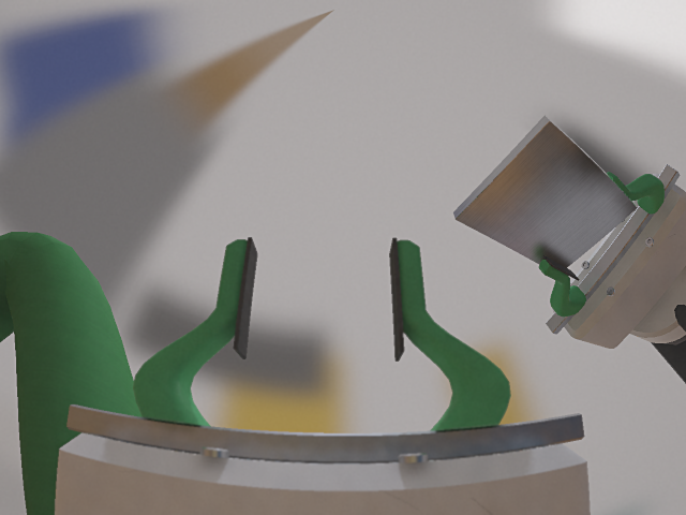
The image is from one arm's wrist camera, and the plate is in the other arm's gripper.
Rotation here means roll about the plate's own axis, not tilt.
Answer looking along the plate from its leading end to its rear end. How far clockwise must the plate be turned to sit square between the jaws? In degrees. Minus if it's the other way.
-15
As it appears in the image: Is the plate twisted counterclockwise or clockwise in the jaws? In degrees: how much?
Clockwise, 15°
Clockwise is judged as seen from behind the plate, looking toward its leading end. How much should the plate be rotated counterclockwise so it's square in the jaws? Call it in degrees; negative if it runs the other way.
-15
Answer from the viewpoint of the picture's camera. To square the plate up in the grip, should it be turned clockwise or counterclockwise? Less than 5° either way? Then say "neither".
Counterclockwise
